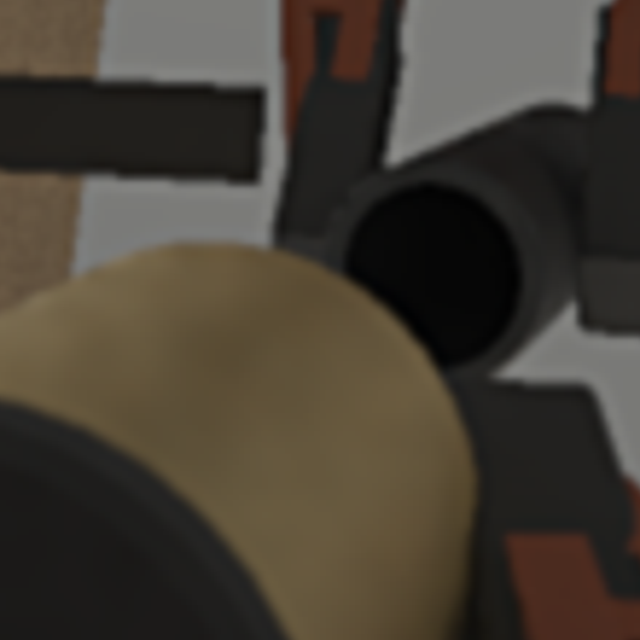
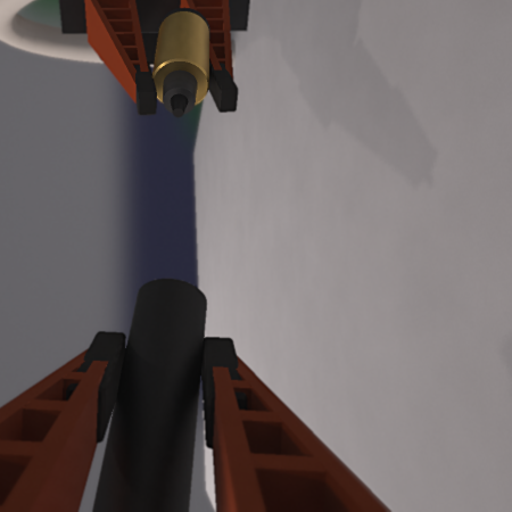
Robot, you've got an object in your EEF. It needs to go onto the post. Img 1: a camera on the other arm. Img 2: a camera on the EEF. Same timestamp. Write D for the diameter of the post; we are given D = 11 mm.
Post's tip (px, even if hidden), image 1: (288, 435)
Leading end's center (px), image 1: (432, 275)
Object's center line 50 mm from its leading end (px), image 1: (547, 196)
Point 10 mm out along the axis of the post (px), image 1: (327, 393)
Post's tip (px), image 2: (178, 113)
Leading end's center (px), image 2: (172, 298)
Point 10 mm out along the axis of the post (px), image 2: (176, 134)
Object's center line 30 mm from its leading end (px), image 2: (149, 453)
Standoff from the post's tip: 63 mm
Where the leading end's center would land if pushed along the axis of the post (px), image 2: (183, 117)
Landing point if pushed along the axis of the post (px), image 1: (247, 469)

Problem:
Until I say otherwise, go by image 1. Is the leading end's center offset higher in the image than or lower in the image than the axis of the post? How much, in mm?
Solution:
Lower, 1 mm
